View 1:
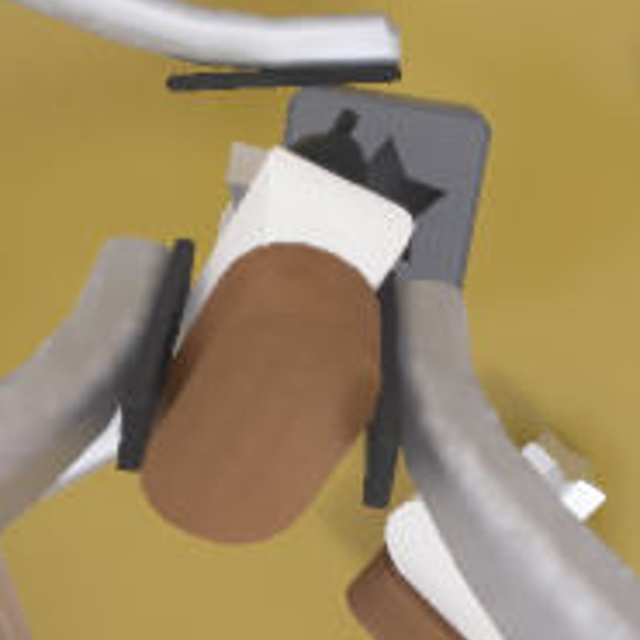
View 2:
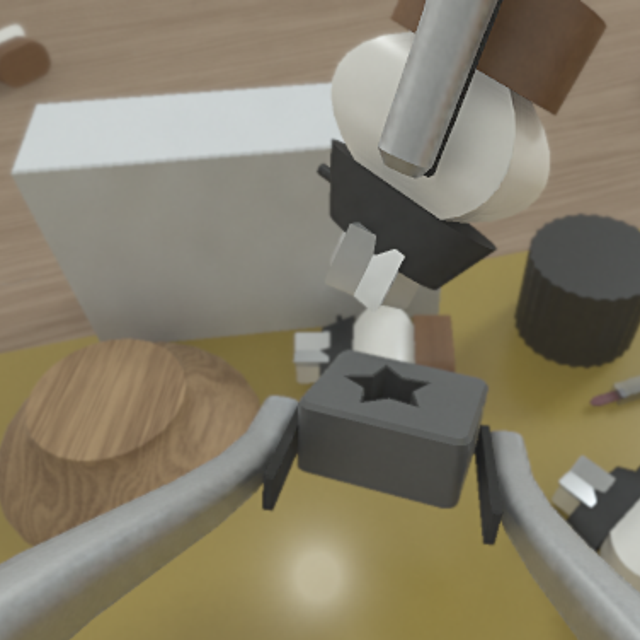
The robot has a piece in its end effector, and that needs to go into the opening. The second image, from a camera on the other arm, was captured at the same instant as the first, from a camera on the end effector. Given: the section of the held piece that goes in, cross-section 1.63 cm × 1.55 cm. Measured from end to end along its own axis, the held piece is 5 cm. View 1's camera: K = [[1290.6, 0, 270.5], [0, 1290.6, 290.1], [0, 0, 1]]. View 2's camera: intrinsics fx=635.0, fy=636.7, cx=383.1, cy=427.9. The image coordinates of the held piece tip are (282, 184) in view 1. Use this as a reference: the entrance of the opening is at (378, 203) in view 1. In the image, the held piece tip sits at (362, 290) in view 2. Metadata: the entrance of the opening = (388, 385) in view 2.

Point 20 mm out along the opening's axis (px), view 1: (377, 226)
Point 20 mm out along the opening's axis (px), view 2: (399, 294)
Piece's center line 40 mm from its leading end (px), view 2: (479, 51)
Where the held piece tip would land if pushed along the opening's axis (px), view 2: (351, 408)
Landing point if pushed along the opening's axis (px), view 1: (296, 162)
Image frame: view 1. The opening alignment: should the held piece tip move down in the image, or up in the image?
Down
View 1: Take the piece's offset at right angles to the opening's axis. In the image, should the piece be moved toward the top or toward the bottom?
Bottom
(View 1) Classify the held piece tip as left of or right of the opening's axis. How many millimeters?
Left, 11.9 mm
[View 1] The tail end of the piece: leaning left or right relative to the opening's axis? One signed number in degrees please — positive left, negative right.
-2
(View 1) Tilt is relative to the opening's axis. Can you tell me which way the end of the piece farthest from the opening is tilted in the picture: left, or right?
Right
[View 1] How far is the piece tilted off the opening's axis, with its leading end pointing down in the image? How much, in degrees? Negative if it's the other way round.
-20
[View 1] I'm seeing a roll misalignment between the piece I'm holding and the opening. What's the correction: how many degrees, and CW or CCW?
20° CCW
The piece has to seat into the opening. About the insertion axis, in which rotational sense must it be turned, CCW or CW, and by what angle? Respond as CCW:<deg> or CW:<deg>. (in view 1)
CCW:20
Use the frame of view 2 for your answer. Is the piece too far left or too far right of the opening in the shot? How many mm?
Left, 6.9 mm
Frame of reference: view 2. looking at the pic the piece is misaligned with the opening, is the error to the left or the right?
to the left
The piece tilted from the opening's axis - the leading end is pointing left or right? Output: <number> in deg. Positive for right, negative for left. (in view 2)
-20
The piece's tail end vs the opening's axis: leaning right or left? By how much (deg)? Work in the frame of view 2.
Right, 20°
